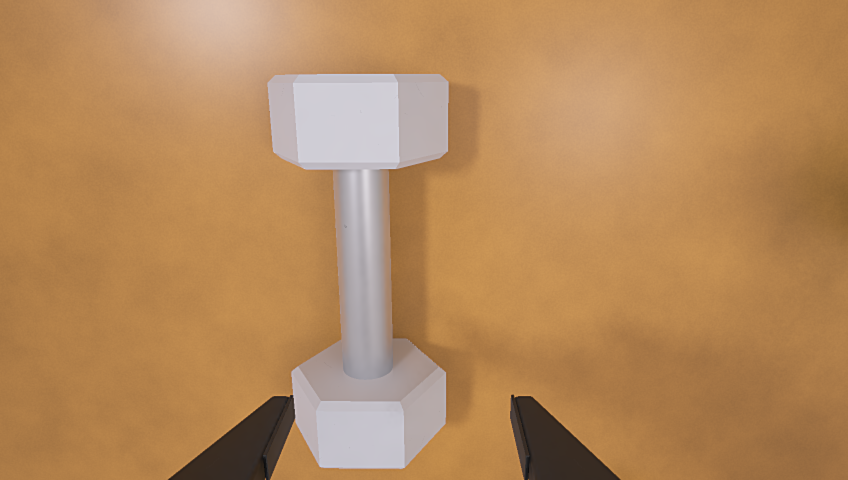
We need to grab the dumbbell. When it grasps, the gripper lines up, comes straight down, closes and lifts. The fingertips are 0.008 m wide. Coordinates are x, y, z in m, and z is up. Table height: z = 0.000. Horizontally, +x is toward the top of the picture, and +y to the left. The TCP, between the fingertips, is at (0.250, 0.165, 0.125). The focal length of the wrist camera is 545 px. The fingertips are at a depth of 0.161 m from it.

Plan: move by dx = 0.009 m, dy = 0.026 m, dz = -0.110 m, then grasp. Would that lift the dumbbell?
Yes
